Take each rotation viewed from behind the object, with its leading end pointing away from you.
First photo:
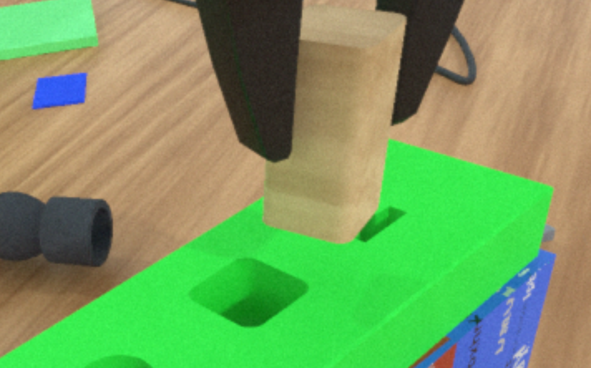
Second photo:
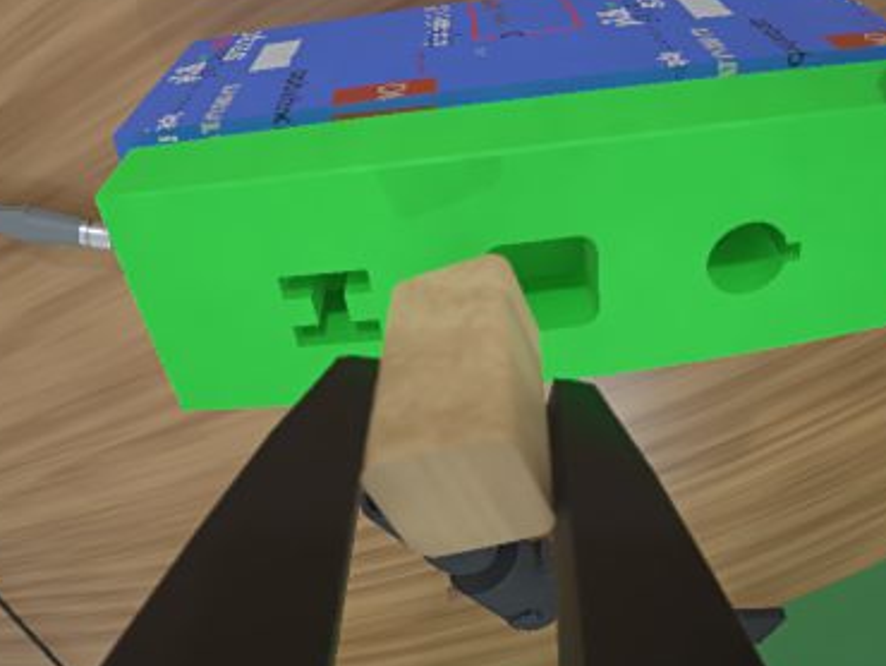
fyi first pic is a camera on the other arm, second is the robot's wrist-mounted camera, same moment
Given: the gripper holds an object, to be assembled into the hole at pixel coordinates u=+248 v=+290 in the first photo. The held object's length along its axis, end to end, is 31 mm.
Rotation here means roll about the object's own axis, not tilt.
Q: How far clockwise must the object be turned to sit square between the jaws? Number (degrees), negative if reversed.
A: 29
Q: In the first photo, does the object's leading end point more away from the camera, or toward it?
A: Away
